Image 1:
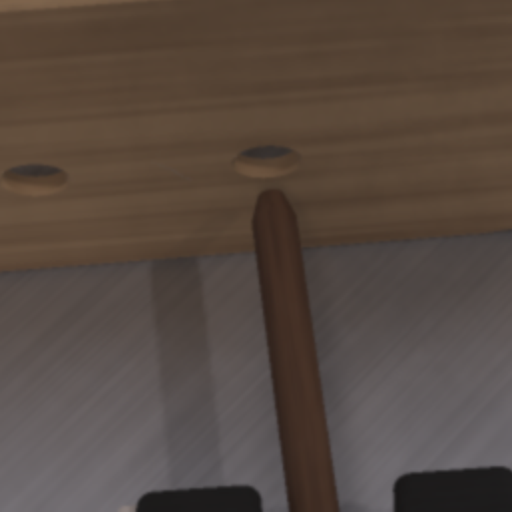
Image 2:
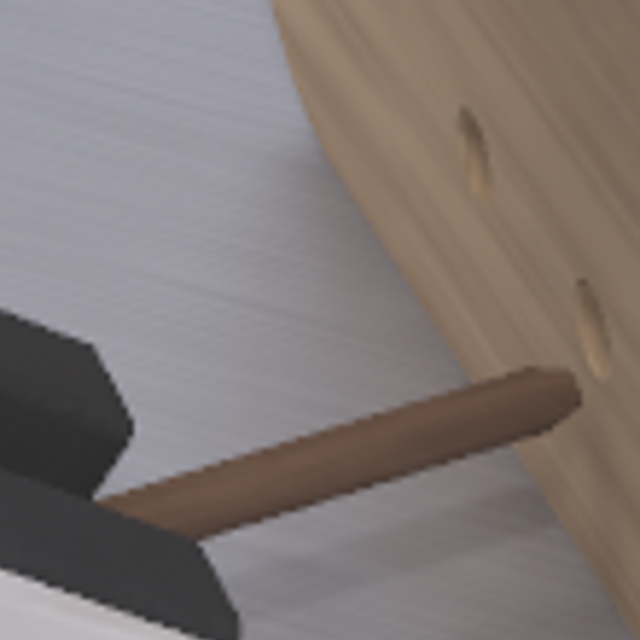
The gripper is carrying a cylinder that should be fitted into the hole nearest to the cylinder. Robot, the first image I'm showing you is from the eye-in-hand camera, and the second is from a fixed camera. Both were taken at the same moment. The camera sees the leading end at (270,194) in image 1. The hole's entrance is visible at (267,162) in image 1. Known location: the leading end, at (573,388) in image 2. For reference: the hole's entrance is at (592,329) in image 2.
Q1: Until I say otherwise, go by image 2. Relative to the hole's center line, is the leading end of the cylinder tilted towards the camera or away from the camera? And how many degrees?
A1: 3° away

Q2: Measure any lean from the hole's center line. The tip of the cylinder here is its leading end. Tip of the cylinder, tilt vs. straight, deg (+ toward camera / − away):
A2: -3°

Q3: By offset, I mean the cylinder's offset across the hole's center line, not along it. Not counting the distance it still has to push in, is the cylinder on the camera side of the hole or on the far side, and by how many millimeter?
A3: On the far side, 2 mm.

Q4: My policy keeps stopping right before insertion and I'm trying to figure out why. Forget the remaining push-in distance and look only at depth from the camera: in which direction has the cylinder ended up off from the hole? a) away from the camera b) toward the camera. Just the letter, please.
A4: a

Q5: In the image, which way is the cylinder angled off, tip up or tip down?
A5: Tip up

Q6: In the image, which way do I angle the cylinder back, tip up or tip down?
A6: Tip down
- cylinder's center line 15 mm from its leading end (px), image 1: (293,357)
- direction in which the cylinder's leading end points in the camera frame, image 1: [-0.15, -0.82, 0.56]
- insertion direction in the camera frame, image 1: [-0.07, -0.82, 0.57]
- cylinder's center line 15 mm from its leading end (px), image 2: (341,460)
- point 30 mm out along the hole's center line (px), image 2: (103,450)
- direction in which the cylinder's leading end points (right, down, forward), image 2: [0.89, -0.31, 0.32]
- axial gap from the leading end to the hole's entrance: 1 mm
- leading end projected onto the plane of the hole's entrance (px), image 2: (594,383)
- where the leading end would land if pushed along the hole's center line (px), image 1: (270,181)

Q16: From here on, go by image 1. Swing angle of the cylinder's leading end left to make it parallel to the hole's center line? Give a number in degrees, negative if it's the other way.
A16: -5

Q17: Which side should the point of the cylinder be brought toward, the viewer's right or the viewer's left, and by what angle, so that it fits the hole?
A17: The viewer's right, 5°
